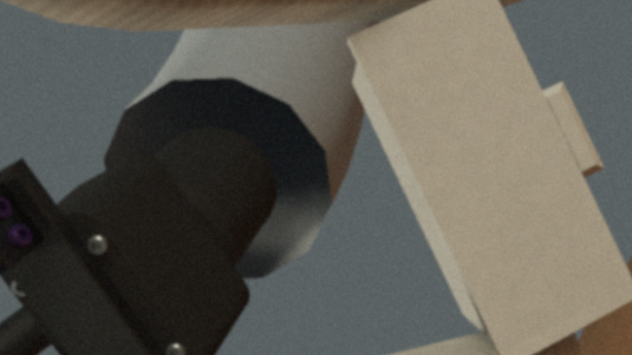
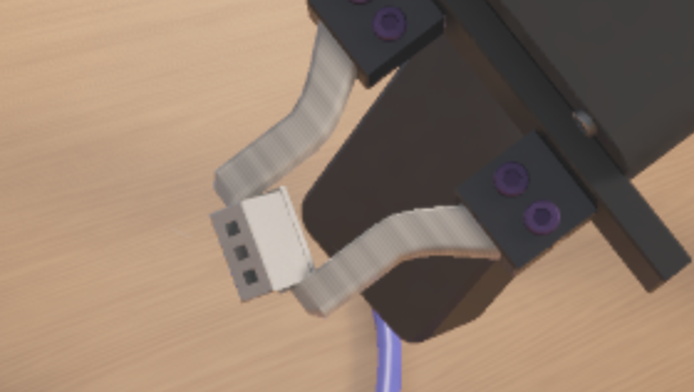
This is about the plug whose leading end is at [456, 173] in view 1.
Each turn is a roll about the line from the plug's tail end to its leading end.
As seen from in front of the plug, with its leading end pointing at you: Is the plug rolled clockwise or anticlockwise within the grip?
clockwise
